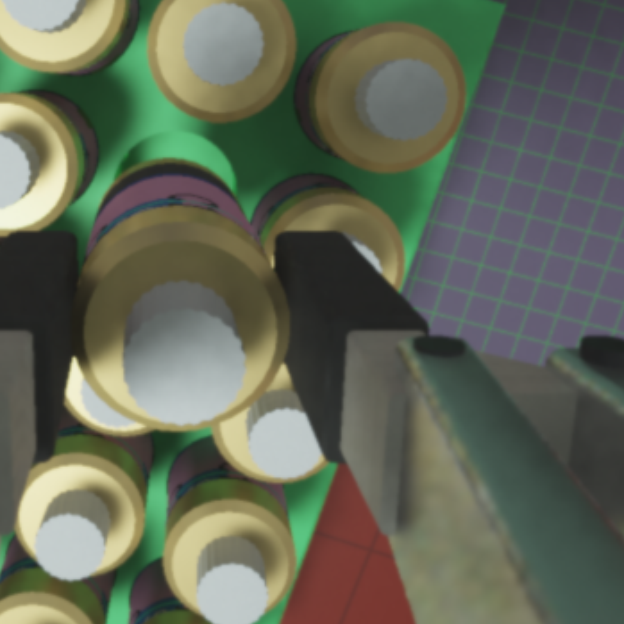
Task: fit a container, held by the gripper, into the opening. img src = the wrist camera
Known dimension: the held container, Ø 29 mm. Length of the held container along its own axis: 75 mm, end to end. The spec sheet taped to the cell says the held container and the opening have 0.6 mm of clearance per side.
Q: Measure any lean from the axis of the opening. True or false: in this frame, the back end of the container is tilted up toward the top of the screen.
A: False
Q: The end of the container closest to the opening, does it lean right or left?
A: It leans left.
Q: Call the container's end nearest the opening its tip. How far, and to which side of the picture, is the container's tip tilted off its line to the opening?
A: 3° to the left
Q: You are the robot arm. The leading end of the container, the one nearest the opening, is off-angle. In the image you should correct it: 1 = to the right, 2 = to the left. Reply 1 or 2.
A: 1
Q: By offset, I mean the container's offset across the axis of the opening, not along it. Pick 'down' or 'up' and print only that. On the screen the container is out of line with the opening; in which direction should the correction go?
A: up
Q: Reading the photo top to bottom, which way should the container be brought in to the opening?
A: Toward the top
